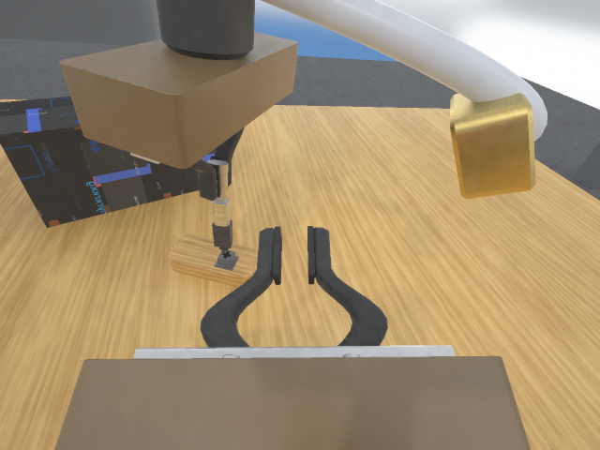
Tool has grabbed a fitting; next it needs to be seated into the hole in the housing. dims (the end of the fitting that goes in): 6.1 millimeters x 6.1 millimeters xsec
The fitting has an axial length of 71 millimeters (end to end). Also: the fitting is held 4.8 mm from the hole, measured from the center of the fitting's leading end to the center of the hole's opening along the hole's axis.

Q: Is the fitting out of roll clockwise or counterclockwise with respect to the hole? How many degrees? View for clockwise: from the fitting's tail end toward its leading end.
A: Hard to tell from this view: somewhere between 1° clockwise and 39° counterclockwise. A closer look or another angle would help.

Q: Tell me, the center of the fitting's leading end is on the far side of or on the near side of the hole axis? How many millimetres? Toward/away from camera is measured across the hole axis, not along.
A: 1 mm to the far side

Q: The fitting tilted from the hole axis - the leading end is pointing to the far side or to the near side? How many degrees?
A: 0°

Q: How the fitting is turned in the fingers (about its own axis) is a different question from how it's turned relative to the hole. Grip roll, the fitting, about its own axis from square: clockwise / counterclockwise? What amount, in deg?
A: Hard to tell from this view: probably between 14° clockwise and 25° counterclockwise. I'd look again from closer, or from another side.
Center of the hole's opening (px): [226, 254]
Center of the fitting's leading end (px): [224, 249]
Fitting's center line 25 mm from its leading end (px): [222, 223]
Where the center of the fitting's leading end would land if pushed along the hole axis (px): [224, 254]
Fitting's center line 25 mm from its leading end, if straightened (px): [222, 223]
